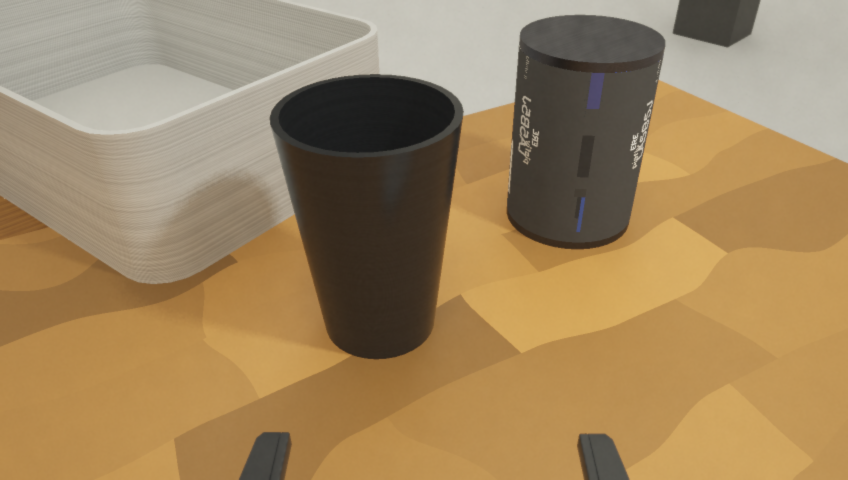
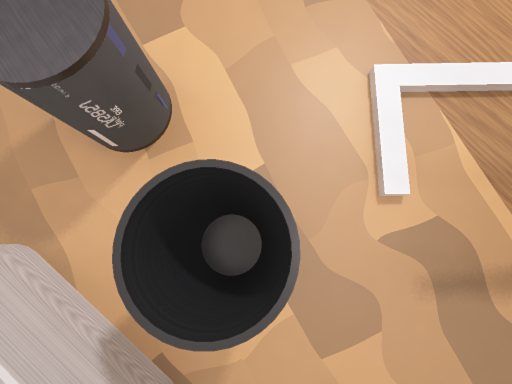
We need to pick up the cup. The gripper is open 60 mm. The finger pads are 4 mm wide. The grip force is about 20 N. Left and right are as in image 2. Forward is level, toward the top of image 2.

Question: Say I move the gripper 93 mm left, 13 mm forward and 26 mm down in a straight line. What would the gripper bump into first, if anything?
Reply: Nothing
